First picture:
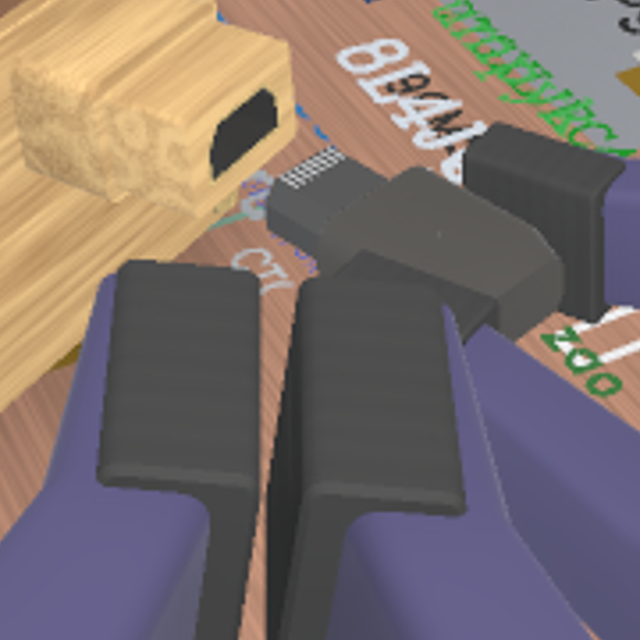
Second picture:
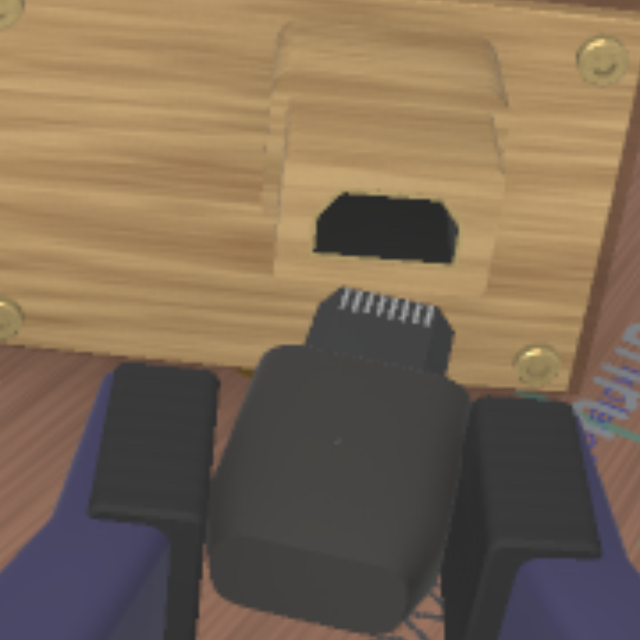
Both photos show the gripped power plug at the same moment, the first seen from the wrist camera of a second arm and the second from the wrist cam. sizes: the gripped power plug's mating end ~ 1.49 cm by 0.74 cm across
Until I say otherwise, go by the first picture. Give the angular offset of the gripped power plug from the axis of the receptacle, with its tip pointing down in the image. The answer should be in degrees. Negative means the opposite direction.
-9
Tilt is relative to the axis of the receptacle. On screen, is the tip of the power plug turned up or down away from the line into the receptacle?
up
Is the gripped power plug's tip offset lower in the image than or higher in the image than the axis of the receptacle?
Lower
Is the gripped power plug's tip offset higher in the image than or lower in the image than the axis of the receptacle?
Lower
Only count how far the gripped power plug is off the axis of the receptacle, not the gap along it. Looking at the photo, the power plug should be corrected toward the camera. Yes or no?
Yes
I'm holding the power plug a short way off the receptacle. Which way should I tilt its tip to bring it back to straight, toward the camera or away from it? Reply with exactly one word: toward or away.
toward
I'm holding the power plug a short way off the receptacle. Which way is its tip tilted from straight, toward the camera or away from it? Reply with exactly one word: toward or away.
away
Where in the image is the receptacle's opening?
(243, 129)
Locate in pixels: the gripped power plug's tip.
(302, 182)
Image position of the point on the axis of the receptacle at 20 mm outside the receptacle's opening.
(361, 170)
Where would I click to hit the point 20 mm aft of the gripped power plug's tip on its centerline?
(406, 244)
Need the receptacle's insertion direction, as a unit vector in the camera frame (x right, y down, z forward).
[-0.80, -0.21, 0.56]
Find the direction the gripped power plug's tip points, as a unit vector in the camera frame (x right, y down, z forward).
[-0.68, -0.31, 0.67]
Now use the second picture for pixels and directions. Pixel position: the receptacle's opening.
(387, 228)
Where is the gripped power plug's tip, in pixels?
(386, 322)
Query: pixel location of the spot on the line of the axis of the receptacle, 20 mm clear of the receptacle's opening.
(393, 336)
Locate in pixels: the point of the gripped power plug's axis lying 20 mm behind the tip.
(350, 442)
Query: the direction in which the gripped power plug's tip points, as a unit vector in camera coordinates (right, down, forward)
[0.20, -0.46, 0.86]
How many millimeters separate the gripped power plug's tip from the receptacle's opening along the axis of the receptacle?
9.5 mm
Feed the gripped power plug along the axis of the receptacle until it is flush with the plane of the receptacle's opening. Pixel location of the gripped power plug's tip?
(383, 272)
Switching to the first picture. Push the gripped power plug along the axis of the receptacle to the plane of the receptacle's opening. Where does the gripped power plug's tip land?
(248, 163)
